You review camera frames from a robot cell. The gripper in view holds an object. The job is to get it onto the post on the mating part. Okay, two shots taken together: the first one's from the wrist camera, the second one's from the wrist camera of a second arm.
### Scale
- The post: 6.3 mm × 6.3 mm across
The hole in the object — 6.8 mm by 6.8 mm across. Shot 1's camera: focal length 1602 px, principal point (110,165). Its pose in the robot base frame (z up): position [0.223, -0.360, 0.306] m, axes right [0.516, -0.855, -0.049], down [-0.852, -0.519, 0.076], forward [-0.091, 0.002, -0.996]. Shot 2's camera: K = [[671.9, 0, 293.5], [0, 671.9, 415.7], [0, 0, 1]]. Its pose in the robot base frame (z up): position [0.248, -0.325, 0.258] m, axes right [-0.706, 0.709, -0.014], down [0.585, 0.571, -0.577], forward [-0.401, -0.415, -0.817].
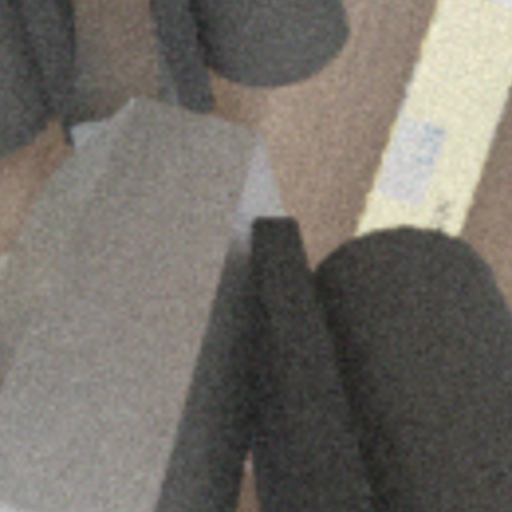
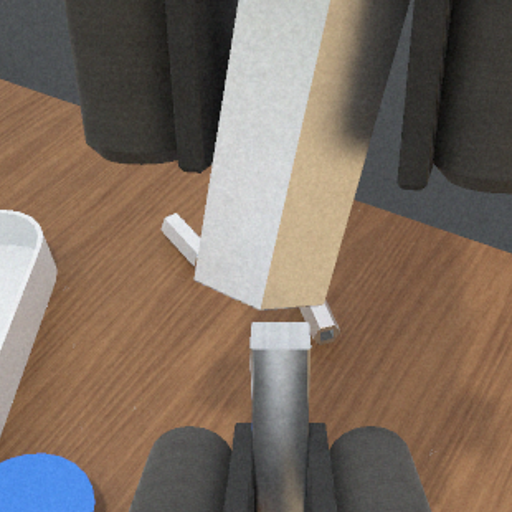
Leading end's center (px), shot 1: (172,204)
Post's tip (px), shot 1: (131,160)
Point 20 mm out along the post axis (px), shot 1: (141,319)
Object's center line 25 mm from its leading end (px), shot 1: (83,454)
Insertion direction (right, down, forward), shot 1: [-0.01, -0.42, 0.91]
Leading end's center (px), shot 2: (259,279)
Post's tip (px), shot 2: (280,335)
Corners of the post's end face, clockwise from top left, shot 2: (251,321), (309,321), (311,349), (249,349)
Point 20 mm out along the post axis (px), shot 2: (280,136)
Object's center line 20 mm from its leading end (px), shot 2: (305,67)
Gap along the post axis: 6.0 mm
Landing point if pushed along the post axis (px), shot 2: (260,331)
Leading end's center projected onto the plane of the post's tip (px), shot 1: (168,162)
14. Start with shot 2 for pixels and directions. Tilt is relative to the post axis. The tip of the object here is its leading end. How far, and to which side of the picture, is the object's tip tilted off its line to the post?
13° to the left
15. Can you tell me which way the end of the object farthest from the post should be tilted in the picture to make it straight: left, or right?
Left
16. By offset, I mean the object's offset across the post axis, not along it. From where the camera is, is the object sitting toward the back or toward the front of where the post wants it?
back
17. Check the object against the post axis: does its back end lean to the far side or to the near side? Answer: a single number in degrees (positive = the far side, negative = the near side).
-1
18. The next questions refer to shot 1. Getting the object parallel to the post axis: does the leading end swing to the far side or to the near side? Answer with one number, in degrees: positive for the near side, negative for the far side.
-1
